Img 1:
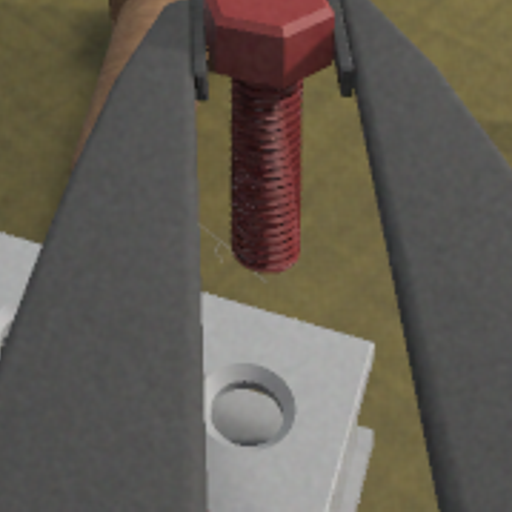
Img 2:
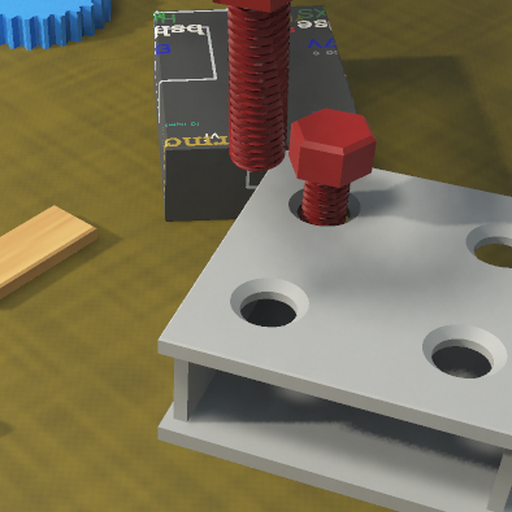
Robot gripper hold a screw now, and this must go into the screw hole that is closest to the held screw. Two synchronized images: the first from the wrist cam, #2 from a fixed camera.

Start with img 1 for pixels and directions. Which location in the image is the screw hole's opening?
(245, 405)
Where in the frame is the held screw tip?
(265, 252)
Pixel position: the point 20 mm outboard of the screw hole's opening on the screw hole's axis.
(239, 322)
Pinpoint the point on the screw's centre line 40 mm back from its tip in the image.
(267, 12)
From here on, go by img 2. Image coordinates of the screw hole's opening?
(269, 301)
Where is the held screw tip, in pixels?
(257, 154)
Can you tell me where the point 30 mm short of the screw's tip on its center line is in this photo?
(259, 1)
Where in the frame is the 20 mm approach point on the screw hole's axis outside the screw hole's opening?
(276, 216)
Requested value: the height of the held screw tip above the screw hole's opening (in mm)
33.8 mm
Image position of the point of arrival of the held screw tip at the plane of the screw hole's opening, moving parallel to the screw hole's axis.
(247, 305)
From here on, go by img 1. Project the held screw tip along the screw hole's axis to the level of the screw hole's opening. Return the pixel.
(273, 397)
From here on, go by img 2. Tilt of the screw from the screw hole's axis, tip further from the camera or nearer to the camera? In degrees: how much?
Further, 9°
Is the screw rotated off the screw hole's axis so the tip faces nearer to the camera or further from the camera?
Further
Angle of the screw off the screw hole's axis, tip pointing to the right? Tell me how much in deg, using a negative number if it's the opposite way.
+3
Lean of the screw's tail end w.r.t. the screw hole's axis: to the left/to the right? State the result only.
Left
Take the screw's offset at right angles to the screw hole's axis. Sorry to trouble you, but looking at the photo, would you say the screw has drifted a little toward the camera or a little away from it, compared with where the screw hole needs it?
toward
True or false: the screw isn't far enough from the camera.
True
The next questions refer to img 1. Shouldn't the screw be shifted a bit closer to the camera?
Yes
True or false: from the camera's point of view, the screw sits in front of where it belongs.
False
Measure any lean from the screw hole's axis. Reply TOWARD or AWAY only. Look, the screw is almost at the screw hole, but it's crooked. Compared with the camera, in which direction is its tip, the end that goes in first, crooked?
TOWARD
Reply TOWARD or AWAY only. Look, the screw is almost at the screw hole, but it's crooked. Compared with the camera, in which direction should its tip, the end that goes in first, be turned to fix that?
AWAY
